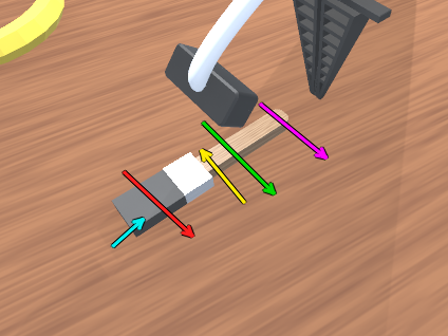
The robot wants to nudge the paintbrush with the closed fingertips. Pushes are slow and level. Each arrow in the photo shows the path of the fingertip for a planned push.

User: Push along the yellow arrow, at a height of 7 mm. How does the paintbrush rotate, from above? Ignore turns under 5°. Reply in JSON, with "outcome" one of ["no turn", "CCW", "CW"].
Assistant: {"outcome": "CCW"}
